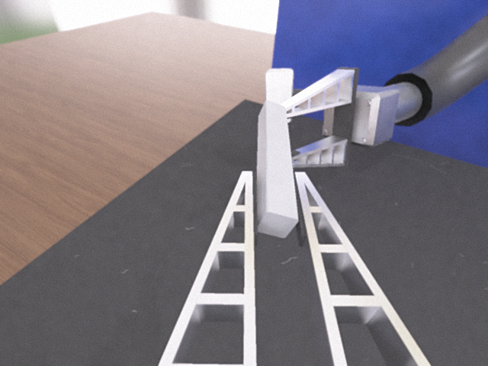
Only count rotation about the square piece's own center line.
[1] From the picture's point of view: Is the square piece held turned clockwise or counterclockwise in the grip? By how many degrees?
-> 18.7 degrees clockwise
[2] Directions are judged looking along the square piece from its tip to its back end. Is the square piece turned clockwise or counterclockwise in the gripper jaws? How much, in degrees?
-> 18.7 degrees counterclockwise
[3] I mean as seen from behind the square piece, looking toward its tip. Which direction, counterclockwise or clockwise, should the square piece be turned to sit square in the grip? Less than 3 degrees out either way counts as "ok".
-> Counterclockwise
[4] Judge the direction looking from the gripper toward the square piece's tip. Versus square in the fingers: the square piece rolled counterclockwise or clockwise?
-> Clockwise
